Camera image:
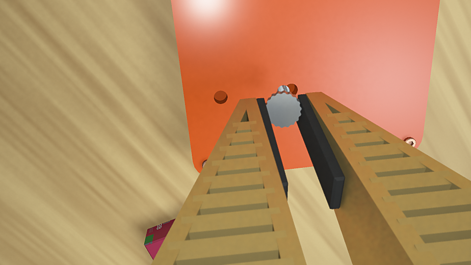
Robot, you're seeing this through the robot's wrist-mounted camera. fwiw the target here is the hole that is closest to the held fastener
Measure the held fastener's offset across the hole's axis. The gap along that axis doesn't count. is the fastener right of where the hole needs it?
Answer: no
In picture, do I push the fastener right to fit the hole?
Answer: Yes
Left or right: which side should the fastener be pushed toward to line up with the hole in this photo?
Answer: right
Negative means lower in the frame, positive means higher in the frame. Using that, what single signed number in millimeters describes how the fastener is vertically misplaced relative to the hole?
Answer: +2 mm
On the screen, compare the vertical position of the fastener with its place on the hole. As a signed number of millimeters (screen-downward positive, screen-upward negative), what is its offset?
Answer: -2 mm
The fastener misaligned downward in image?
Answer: No
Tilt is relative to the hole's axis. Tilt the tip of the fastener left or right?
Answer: Left
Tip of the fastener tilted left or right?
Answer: Right
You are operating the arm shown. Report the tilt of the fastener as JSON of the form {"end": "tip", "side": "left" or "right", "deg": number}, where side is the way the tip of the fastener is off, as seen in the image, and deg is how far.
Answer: {"end": "tip", "side": "right", "deg": 13}
